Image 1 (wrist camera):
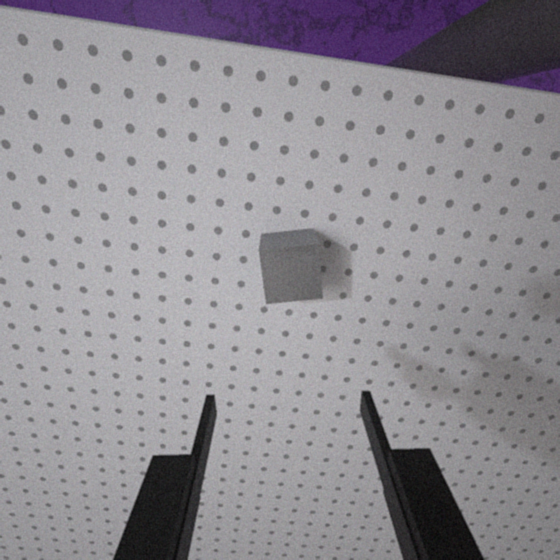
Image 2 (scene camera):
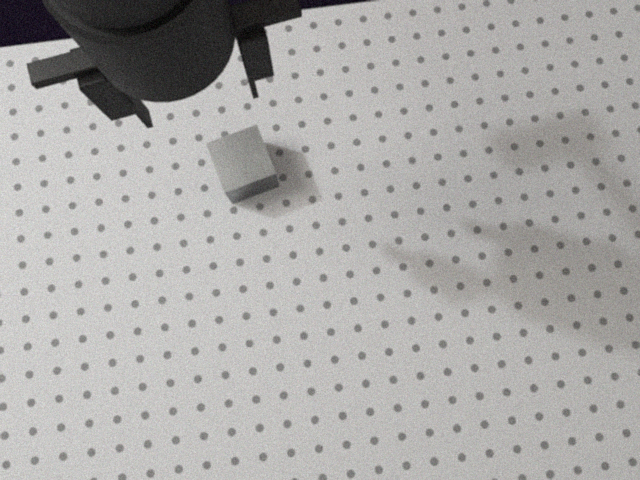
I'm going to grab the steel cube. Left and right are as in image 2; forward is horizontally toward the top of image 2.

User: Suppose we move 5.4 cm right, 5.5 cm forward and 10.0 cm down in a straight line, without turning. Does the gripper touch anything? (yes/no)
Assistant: no
